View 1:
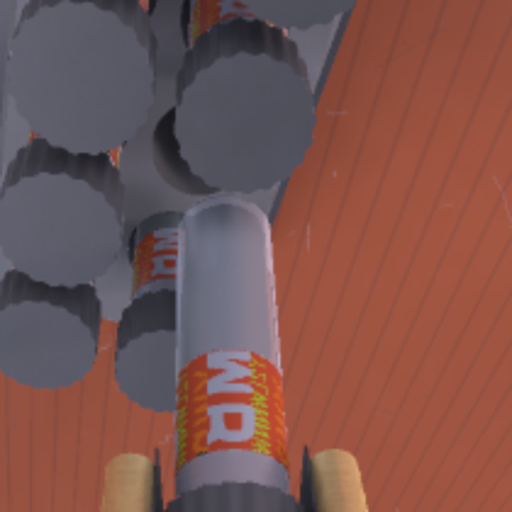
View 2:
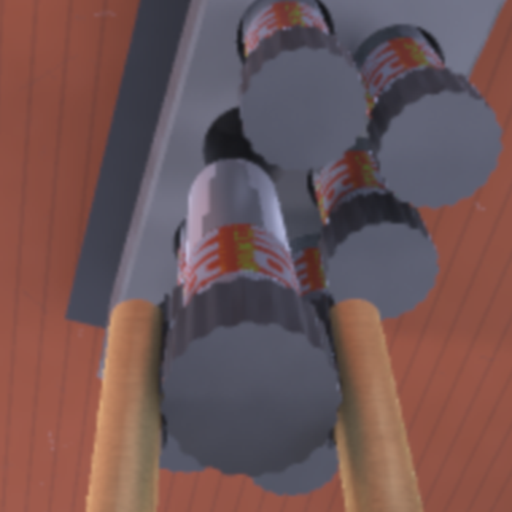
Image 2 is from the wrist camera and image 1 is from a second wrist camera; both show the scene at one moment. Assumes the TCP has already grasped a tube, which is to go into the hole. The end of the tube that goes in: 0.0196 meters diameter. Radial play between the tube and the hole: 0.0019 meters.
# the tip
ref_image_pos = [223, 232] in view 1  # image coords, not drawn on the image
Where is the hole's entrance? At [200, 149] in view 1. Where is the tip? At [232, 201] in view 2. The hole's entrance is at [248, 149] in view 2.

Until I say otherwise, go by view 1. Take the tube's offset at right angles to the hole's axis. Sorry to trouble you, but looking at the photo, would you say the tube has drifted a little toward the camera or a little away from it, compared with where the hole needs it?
away
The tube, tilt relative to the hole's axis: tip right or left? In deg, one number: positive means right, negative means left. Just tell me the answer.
0
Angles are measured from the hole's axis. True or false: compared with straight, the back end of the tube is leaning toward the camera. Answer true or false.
false
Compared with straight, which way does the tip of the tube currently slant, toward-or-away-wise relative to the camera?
Toward the camera
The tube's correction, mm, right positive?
-4.8 mm
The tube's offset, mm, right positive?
4.8 mm
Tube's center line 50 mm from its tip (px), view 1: [229, 414]
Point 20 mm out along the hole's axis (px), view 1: [200, 192]
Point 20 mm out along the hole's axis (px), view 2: [251, 182]
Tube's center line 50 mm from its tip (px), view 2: [240, 290]
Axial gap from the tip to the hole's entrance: 33.6 mm
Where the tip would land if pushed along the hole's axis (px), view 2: [229, 143]
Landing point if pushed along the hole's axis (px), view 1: [220, 155]
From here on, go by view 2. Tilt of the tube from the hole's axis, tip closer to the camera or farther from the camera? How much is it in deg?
Farther, 7°
